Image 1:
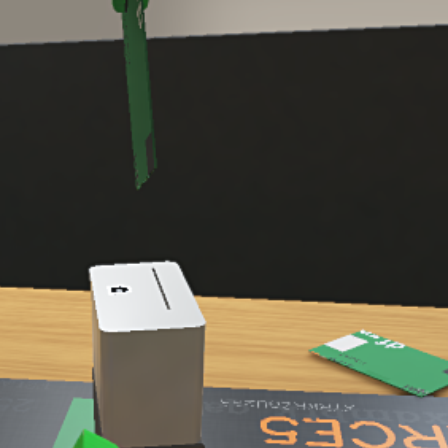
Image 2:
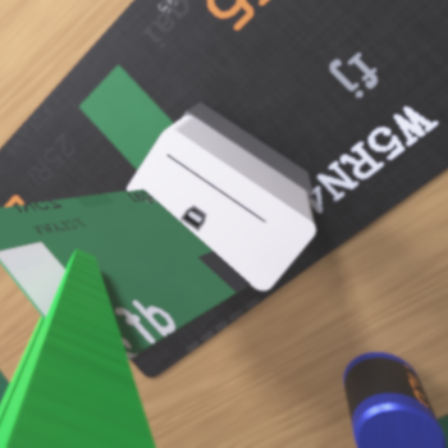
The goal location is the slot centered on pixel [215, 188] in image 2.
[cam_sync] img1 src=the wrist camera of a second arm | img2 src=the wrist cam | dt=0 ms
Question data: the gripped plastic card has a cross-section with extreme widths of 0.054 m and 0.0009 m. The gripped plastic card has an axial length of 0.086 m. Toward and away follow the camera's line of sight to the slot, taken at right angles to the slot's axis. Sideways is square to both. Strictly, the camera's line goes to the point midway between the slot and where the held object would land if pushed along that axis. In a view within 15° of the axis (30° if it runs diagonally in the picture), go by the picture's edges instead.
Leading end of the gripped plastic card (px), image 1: (145, 180)
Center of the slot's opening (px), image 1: (160, 287)
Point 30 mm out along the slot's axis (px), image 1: (160, 217)
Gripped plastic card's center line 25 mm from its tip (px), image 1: (140, 115)
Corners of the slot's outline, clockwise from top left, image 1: (151, 268), (154, 267), (170, 309), (167, 309)
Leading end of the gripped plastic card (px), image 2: (193, 233)
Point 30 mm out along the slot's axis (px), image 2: (207, 207)
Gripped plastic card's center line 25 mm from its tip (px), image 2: (158, 244)
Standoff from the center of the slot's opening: 45.7 mm
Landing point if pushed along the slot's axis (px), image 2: (209, 199)
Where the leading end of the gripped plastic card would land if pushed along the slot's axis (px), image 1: (146, 288)
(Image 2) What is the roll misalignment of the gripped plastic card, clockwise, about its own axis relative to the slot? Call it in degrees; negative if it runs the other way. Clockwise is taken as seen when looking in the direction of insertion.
-2
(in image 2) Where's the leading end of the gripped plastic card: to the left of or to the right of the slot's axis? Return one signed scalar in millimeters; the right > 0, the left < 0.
-0.7
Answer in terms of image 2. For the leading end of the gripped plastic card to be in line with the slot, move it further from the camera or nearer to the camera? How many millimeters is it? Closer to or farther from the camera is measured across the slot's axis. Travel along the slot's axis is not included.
6.2 mm nearer
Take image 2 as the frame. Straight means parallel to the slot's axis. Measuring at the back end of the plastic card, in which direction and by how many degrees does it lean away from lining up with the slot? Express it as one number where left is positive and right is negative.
+21°
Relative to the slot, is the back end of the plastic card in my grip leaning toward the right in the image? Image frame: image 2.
No
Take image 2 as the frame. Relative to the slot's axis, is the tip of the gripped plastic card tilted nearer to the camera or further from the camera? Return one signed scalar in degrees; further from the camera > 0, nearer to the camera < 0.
+1
